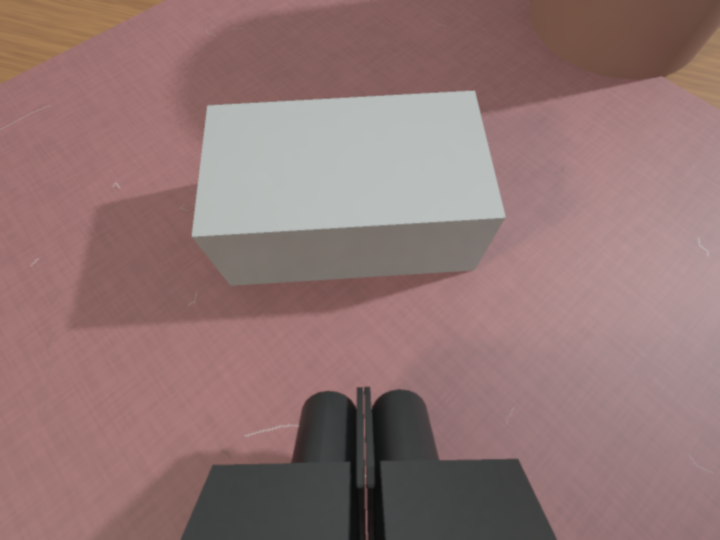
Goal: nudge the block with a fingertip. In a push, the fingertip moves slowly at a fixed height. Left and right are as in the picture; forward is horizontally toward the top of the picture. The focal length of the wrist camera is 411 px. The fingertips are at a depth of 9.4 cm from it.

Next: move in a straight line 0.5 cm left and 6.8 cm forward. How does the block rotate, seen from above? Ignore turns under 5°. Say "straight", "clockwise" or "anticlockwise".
straight

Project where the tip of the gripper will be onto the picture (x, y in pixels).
(347, 181)

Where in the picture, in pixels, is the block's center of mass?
(347, 192)

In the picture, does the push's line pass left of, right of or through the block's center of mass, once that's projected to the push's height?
Through it
